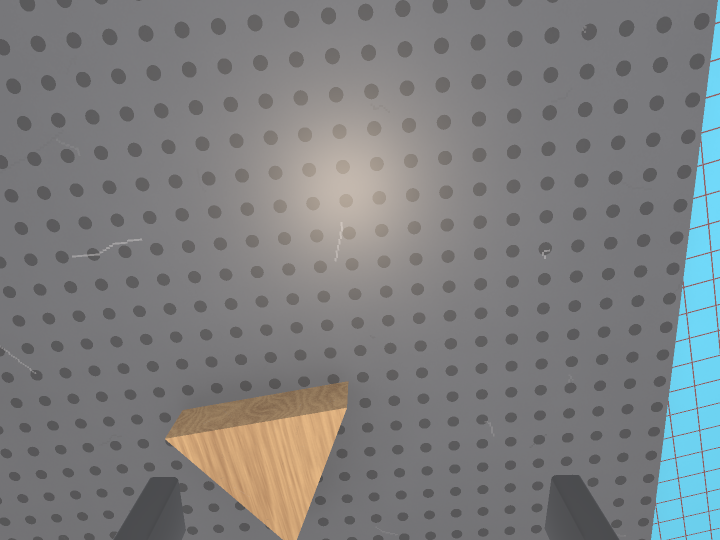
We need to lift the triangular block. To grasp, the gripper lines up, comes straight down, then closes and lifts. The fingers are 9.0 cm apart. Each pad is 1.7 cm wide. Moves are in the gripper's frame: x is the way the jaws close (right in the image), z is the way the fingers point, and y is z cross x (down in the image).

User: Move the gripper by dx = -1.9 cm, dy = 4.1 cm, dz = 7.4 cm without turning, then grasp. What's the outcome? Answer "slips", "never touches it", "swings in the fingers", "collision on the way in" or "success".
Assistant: collision on the way in

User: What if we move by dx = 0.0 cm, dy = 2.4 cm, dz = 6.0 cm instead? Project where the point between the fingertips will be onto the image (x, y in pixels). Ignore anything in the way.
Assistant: (364, 433)

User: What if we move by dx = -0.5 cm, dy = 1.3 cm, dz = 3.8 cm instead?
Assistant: (349, 445)

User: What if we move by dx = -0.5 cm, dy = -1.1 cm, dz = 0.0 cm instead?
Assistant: (343, 464)

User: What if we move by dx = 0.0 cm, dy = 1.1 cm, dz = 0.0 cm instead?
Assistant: (364, 535)

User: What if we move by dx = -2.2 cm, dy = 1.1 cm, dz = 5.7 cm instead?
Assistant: (304, 407)

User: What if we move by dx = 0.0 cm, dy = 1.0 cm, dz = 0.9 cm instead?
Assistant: (364, 504)
